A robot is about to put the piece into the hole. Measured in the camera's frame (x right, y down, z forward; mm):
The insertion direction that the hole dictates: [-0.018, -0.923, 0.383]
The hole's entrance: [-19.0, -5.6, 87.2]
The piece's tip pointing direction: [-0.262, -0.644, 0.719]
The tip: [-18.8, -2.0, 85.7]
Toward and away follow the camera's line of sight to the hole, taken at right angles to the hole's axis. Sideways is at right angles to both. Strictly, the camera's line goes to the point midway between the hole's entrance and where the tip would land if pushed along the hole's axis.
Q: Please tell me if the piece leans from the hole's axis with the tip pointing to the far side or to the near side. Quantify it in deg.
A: Far side, 28°
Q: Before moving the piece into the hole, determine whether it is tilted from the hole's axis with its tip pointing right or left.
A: Left
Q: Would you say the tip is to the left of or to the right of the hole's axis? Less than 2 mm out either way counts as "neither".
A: neither
